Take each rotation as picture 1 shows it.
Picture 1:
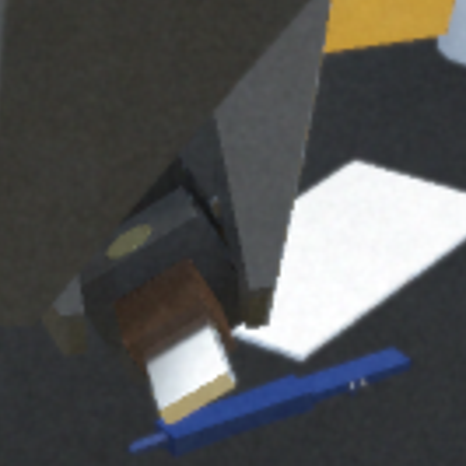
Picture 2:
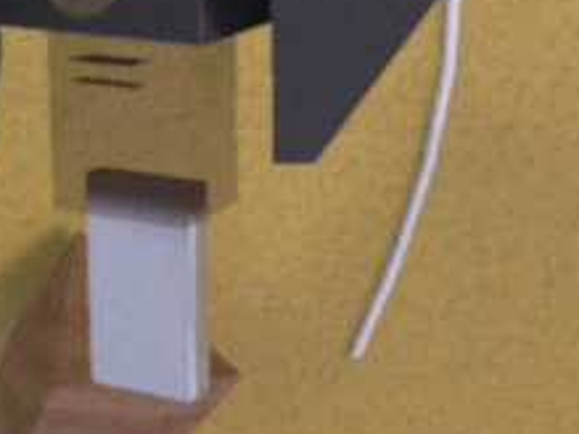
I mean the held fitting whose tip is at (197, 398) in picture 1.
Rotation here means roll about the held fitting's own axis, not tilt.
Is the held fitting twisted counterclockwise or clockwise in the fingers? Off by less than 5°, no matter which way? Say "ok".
Counterclockwise

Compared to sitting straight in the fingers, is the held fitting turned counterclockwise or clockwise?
Counterclockwise
